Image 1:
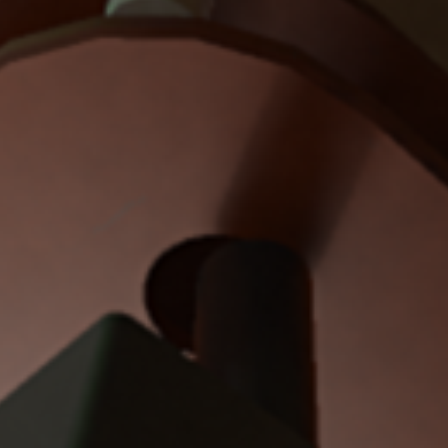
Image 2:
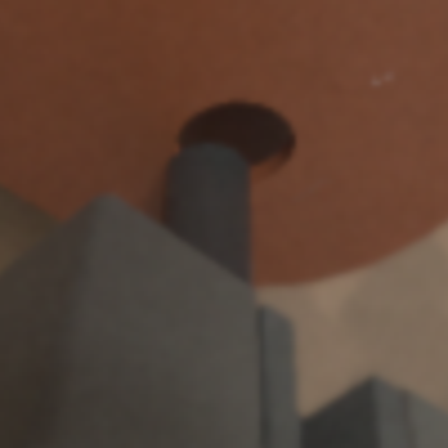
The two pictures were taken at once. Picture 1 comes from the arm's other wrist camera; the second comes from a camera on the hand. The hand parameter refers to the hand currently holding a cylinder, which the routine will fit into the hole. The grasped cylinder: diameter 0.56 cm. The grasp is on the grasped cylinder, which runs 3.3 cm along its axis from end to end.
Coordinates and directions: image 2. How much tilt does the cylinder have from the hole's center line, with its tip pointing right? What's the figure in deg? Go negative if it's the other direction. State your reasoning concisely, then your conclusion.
Tip at [207, 170]
10 mm back along its center line: [205, 282]
If it were straight, that would be at [217, 291]
The difference has a component of 10.2 px left
At about 17.19 px/mm, that's 10.2 / 17.19 = 0.6 mm
Its back end leans asin(0.6 / 10) = 3° that way, so its tip points right
So: 3

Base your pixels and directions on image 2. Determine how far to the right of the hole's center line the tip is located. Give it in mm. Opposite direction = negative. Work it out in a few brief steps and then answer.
Tip at [207, 170], hole at [235, 145]
Gap along the axis ≈ 0.4 mm
Pushed straight in, it lands at [206, 166]
Its miss has a component of 30.2 px left
Scale that way ≈ 15.75 px/mm
Offset = 30.2 / 15.75 = 1.9 mm
So: -1.9

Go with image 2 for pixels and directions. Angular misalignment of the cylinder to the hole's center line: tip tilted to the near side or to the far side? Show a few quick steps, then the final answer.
If it were straight, the cylinder would be seen about 46° from end-on
It's seen about 41° from end-on
Its back end leans 46 - 41 = 5° to the near side, so its tip points to the far side
So: Far side

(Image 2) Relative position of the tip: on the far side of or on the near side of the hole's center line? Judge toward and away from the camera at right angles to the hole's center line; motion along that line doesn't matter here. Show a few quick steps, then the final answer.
Image 2: tip at [207, 170], hole at [235, 145]
Image 1: tip at [255, 274], hole at [219, 298]
Let g be the gap along the axis, d the offset away from image 2's camera, and s the offset to the right in image 2
s ≈ -1.9 mm
In image 2 it looks 1.4 mm out along the axis: 0.71 g + 0.71 d + 0.01 s = 1.4
In image 1 it looks -1.4 mm out along the axis: 0.61 g - 0.78 d + 0.15 s = -1.4
Solving: g = 0.3 mm, d = 1.7 mm
So: Far side
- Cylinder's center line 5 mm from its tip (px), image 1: [254, 347]
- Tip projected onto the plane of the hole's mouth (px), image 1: [255, 270]
